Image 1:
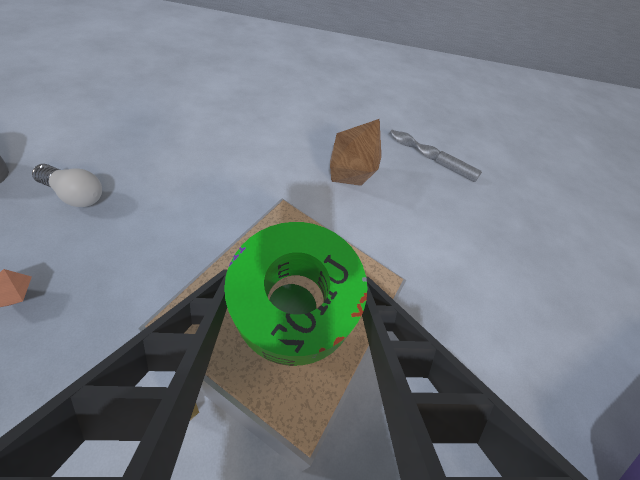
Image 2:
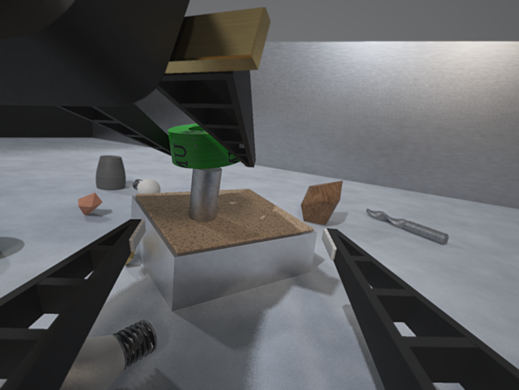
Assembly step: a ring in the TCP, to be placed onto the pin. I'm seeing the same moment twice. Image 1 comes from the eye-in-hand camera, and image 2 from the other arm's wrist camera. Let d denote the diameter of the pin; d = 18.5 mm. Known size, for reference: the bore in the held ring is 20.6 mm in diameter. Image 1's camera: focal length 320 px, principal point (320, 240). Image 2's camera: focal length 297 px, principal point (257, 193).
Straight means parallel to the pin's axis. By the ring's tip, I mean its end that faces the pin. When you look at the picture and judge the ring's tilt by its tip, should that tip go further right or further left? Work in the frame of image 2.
The tip should go further left.

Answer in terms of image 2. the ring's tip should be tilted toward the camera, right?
yes

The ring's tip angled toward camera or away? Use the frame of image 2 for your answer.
away

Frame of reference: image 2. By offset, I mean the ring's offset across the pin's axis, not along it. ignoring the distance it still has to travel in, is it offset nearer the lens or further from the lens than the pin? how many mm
nearer the lens, 0.7 mm
